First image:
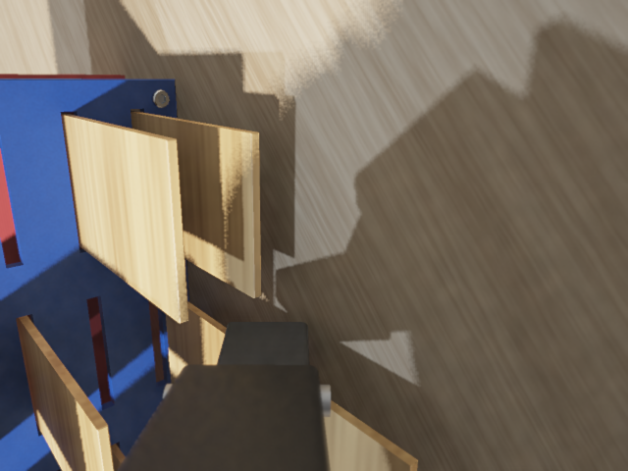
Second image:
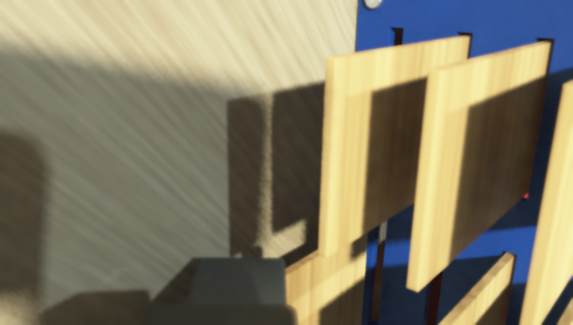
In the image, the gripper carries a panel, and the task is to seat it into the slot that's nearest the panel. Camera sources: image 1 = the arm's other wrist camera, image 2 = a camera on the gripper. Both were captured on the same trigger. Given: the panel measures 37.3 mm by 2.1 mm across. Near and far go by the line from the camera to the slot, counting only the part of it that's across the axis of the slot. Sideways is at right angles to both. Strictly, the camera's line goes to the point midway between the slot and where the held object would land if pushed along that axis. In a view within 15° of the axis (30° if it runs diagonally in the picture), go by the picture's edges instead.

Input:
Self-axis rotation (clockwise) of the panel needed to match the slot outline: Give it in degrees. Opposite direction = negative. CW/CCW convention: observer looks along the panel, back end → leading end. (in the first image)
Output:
0
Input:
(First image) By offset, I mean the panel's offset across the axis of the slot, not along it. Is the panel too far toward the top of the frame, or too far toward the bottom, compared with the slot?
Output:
Too far toward the top
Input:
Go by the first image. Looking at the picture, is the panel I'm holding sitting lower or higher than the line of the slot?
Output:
higher
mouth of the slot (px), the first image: [157, 335]
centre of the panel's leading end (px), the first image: [170, 341]
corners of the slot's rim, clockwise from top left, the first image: [146, 283], [158, 279], [167, 383], [156, 387]
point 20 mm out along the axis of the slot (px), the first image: [187, 360]
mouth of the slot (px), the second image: [376, 272]
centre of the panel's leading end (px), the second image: [361, 280]
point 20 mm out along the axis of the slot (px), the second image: [340, 298]
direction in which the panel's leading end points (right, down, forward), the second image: [0.63, -0.24, 0.74]
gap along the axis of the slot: 7.0 mm
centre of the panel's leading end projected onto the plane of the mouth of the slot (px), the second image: [373, 271]
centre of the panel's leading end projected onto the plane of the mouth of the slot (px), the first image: [160, 333]
